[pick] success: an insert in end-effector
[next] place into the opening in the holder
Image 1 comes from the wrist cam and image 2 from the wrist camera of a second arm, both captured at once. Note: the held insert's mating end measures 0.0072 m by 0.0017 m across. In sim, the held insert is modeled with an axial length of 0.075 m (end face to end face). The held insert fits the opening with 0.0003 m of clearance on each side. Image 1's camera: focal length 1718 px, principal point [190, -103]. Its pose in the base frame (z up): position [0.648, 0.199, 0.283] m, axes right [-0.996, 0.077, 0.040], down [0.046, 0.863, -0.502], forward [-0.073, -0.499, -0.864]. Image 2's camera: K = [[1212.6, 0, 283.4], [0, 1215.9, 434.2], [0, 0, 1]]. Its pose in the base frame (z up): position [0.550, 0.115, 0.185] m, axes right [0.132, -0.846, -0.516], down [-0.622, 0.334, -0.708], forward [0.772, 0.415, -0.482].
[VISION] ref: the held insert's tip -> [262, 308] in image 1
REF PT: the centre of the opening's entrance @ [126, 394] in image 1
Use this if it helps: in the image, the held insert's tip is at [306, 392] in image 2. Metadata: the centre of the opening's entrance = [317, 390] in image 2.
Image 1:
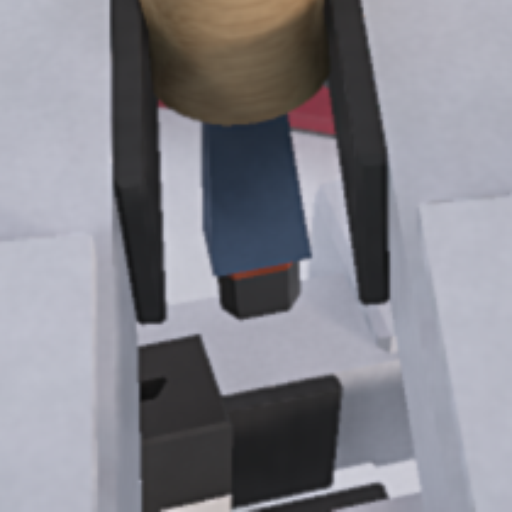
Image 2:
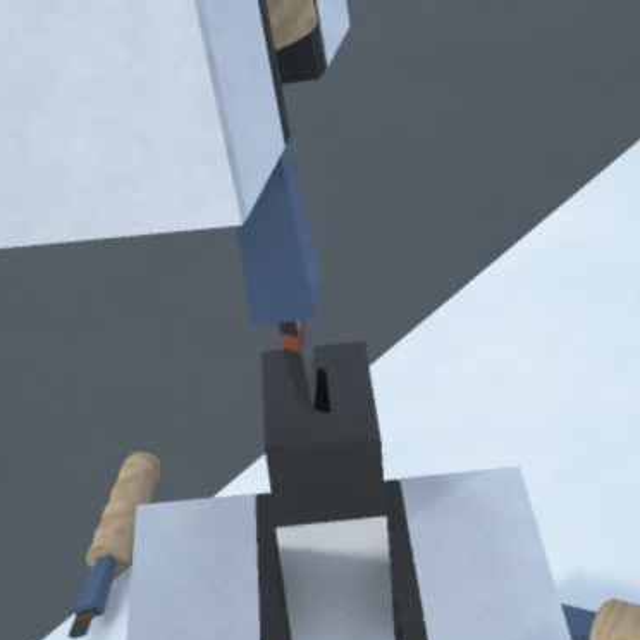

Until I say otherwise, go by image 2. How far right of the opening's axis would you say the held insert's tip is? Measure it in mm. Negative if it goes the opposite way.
-1.0

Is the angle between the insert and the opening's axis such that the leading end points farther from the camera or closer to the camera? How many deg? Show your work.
If it were straight, the insert would be seen about 54° from end-on
It's seen about 60° from end-on
Its rear end leans 60 - 54 = 6° farther from the camera, so its leading end points closer to the camera
So: 6° closer

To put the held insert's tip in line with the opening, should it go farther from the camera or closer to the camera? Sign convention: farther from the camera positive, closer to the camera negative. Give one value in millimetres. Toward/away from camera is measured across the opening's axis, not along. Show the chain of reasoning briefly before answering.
Image 2: leading end at [306, 392], opening at [317, 390]
Image 1: leading end at [262, 308], opening at [126, 394]
Let g be the gap along the axis, d the offset away from image 2's camera, and s the offset to the right in image 2
s ≈ -1.0 mm
In image 2 it looks 0.0 mm out along the axis: 0.81 g + 0.59 d = 0.0
In image 1 it looks 12.0 mm across the axis (right is positive): -0.98 d - 0.21 s = 12.0
Solving: g = 8.8 mm, d = -12.0 mm
So: 12.0

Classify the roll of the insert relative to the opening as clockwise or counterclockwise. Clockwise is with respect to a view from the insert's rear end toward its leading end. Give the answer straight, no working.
Clockwise

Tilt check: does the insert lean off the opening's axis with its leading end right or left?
Right

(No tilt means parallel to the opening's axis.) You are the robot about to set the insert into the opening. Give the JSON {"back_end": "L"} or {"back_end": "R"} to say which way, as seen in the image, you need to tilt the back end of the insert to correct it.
{"back_end": "R"}
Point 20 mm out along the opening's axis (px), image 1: [122, 233]
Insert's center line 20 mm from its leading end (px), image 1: [248, 155]
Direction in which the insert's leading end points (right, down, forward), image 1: [0.08, 0.76, 0.64]
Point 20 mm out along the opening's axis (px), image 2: [298, 207]
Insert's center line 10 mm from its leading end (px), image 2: [285, 287]
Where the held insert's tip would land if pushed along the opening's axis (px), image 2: [314, 470]
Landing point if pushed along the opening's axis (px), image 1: [260, 375]
